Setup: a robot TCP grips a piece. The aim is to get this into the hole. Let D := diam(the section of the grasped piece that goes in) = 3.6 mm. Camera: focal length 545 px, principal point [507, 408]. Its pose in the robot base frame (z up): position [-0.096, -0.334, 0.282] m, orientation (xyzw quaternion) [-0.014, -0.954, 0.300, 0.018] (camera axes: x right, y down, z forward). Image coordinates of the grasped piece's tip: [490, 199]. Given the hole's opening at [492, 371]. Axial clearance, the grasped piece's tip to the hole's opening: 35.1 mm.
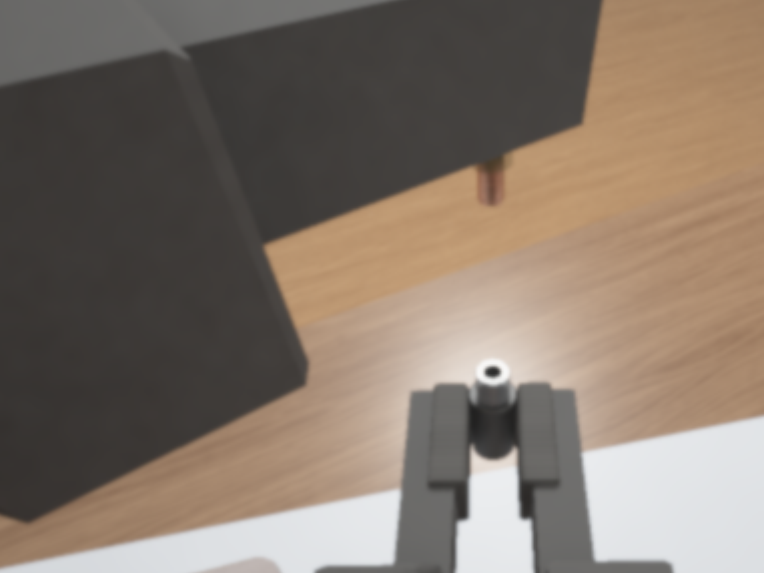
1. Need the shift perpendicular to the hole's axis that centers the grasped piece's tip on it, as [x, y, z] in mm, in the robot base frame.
[0.0, 0.0, 0.0]
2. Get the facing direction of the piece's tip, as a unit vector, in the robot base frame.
[-0.01, 0.04, -1.00]
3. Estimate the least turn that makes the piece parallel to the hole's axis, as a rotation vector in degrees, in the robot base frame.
[0, 0, 0]
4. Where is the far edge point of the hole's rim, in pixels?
[492, 364]
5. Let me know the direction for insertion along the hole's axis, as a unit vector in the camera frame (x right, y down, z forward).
[-0.01, 0.61, 0.79]
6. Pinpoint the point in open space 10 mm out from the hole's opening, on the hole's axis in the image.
[492, 333]
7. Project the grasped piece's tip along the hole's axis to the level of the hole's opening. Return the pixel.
[492, 371]
